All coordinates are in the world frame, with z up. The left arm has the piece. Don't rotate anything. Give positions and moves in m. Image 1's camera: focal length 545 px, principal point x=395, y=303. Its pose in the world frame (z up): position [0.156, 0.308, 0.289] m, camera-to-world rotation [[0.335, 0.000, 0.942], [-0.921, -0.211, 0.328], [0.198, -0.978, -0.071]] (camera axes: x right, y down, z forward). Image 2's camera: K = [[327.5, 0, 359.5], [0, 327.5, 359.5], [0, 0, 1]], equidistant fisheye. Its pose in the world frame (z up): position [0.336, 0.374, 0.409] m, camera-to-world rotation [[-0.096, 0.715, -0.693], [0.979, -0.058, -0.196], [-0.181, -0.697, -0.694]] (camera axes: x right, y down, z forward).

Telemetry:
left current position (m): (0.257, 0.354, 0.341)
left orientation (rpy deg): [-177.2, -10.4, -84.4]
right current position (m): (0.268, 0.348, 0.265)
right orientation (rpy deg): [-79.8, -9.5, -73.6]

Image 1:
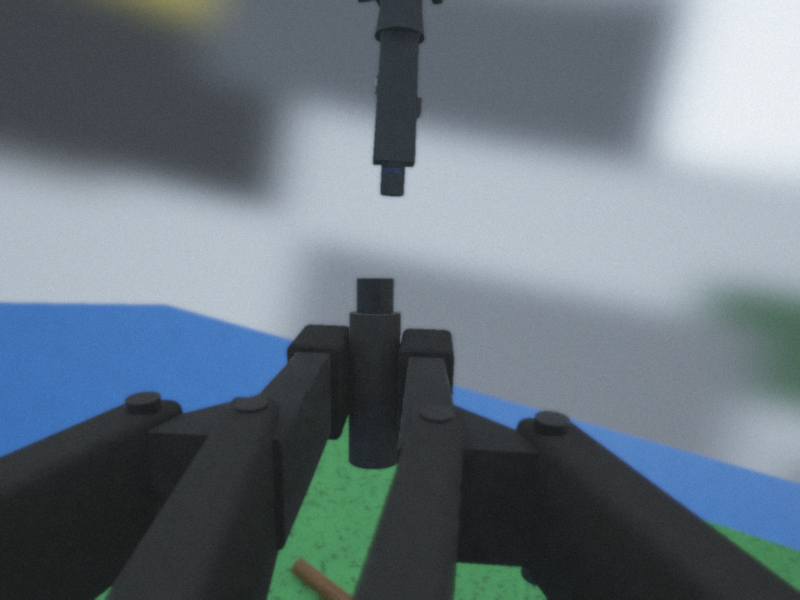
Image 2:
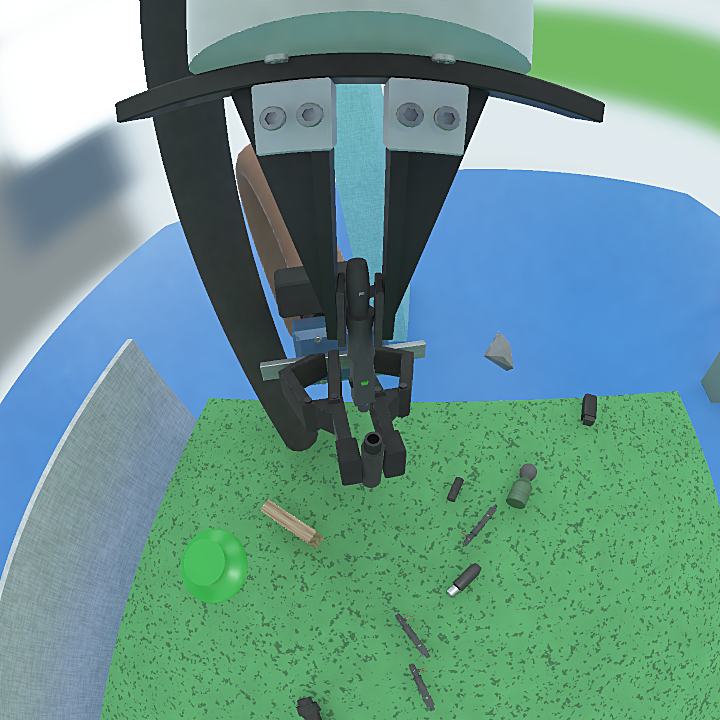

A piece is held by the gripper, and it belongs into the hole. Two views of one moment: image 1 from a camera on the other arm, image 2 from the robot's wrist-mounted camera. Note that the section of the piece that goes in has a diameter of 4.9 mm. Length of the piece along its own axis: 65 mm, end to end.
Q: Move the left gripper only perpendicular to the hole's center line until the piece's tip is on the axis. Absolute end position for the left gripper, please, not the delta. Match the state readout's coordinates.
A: (0.260, 0.359, 0.340)
